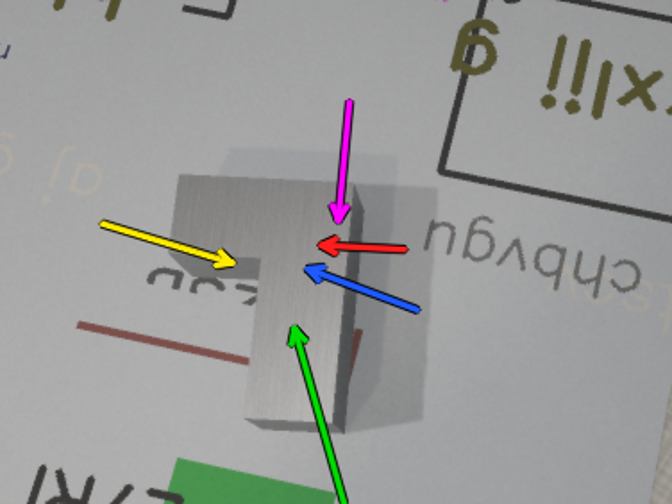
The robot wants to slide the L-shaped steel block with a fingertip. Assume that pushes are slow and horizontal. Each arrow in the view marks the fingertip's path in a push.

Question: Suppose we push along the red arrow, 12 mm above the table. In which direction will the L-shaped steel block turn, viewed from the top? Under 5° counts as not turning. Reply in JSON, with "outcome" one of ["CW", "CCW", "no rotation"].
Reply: {"outcome": "CCW"}
